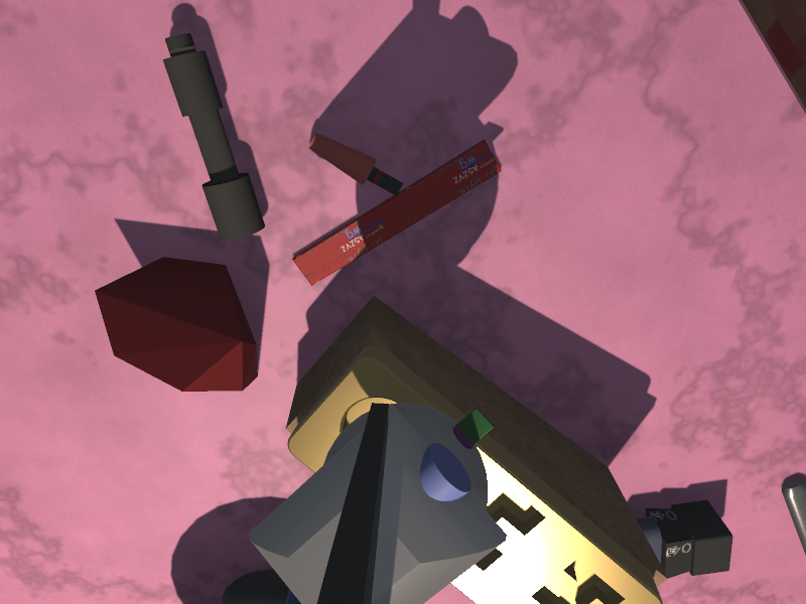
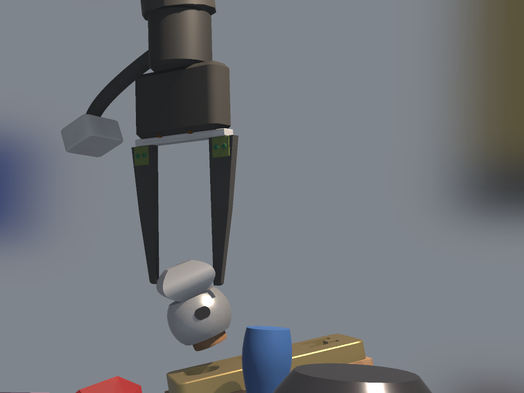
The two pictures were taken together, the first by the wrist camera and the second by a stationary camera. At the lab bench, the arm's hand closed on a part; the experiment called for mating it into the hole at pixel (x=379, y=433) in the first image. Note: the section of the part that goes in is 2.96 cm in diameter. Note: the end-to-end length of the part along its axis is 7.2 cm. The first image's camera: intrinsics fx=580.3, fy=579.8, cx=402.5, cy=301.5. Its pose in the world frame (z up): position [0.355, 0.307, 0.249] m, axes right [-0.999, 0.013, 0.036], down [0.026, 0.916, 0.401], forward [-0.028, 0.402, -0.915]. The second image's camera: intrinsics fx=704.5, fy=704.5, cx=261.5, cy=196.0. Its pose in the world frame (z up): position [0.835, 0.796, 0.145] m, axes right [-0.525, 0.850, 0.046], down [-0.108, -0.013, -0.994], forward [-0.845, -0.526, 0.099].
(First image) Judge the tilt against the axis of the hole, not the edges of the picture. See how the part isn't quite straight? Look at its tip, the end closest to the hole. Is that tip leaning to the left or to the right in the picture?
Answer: Right
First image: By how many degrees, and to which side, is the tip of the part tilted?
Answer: 11° to the right
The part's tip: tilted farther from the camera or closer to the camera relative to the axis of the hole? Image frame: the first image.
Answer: farther
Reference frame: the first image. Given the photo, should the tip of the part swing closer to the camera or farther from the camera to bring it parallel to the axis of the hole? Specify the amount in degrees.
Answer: 8 degrees closer
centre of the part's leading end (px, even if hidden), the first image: [423, 460]
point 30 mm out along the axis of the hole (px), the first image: [364, 475]
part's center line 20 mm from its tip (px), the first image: [408, 480]
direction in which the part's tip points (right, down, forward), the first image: [0.28, -0.08, 0.96]
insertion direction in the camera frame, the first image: [0.13, -0.27, 0.95]
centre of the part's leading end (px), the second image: [211, 343]
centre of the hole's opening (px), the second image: [200, 370]
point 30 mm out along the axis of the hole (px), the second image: [194, 333]
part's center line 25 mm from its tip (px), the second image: [199, 316]
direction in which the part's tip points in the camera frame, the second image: [0.38, 0.92, 0.01]
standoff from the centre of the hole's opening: 17.1 mm
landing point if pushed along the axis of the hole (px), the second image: [214, 363]
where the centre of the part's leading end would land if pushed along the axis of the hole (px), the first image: [427, 437]
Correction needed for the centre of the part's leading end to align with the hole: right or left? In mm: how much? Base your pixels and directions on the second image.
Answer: 12.1 mm left
